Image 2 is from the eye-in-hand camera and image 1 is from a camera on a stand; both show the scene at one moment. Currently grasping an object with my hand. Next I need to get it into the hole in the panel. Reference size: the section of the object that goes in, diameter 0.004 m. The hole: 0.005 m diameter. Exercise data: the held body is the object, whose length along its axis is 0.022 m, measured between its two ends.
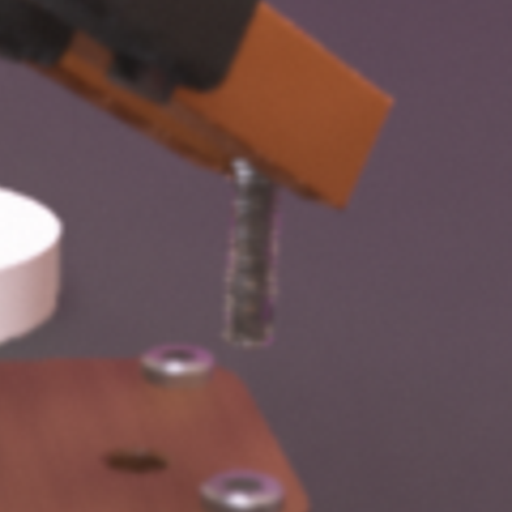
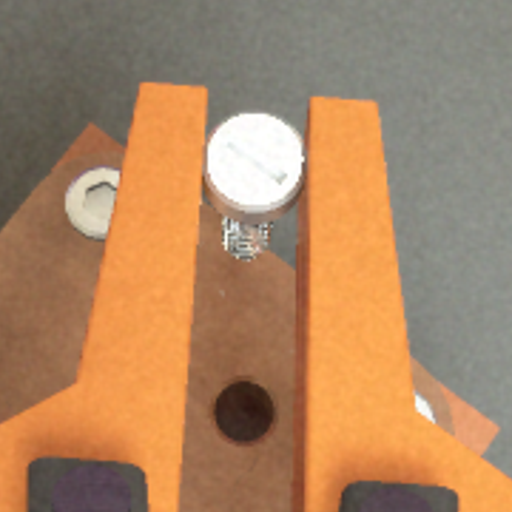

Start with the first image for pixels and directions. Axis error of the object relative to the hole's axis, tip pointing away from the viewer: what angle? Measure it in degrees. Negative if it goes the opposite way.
-2
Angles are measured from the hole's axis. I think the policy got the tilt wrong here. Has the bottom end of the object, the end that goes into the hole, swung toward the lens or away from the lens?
toward
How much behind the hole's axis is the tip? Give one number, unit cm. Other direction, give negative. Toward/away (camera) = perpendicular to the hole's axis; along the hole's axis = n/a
0.97
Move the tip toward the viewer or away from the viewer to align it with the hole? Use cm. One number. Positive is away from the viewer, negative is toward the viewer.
-0.97
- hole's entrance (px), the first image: [136, 459]
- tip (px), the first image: [248, 341]
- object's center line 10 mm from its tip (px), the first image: [255, 219]
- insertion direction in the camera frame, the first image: [-0.01, 0.88, 0.48]
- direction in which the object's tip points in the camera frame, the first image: [-0.02, 0.89, 0.45]
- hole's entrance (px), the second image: [244, 410]
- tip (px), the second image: [245, 237]
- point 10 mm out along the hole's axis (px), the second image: [251, 393]
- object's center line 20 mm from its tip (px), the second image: [253, 168]
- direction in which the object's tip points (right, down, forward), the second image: [-0.05, 0.37, 0.93]
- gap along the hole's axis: 0.70 cm
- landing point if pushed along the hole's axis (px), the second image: [240, 255]
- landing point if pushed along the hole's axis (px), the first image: [243, 422]
